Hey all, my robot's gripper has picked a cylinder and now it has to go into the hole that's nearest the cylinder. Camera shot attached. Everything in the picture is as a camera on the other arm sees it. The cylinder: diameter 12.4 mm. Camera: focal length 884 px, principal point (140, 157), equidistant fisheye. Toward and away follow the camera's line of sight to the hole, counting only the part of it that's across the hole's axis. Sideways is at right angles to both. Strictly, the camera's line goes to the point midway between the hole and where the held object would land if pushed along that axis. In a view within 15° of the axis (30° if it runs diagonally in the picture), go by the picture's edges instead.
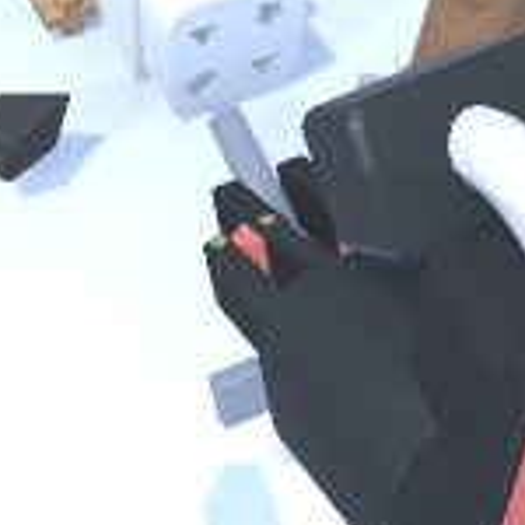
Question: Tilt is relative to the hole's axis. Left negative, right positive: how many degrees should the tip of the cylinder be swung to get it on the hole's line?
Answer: -5°

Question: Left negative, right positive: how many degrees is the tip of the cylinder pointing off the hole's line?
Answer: 5°
